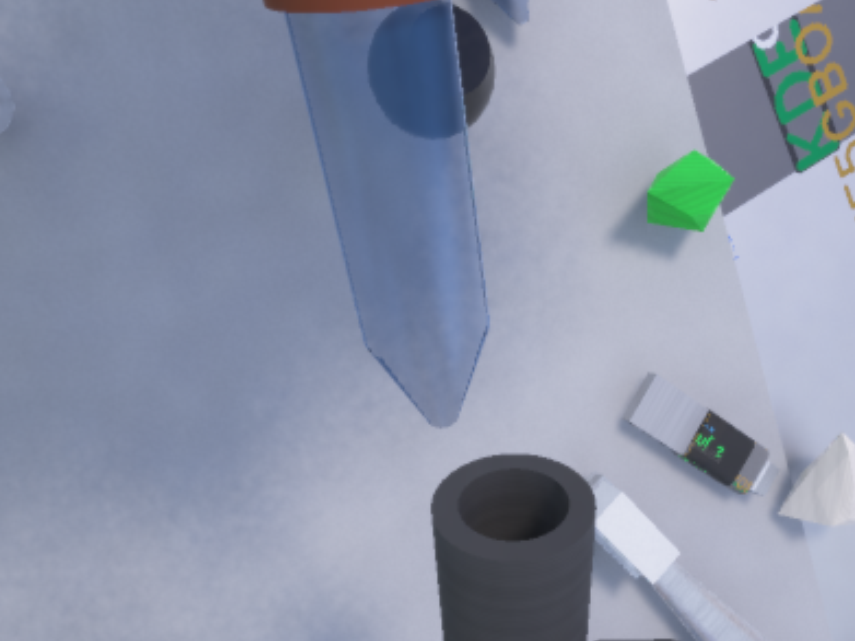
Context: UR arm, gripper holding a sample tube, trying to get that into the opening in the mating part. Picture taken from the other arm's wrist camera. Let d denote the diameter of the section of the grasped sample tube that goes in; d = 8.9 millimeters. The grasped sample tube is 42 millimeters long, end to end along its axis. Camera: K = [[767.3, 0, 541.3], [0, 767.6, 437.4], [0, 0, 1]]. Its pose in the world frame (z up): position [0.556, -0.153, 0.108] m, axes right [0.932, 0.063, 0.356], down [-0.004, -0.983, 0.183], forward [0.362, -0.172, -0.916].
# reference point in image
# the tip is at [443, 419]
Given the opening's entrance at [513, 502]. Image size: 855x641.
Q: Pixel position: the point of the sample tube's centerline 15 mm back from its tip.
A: [409, 233]

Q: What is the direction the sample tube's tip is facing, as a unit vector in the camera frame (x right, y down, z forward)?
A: [0.06, 0.78, 0.62]

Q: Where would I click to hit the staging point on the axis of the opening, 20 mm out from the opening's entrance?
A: [511, 294]

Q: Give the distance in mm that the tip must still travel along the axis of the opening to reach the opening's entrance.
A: 11.3 mm

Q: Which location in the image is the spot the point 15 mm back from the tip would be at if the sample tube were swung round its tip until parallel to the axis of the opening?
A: [428, 228]

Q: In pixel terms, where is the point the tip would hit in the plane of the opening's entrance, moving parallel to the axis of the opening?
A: [451, 529]

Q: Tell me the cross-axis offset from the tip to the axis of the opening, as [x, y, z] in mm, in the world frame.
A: [5.9, 1.8, -1.2]

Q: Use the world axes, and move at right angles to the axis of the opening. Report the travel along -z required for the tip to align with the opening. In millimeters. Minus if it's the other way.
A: 1.2

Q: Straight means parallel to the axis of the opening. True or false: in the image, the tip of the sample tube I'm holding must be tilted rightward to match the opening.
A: False

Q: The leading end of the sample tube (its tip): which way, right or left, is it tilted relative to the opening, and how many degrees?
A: Right, 4.6°

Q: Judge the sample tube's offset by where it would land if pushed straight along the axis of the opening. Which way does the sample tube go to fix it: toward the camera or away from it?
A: Away from the camera, 3.1 mm.

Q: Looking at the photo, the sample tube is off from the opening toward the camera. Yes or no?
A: Yes

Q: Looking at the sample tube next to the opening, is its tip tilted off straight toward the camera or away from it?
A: Its tip is tilted off away from the camera.

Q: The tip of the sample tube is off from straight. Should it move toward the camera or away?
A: toward

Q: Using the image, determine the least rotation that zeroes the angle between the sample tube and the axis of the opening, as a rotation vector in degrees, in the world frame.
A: [-2, 2, -5]
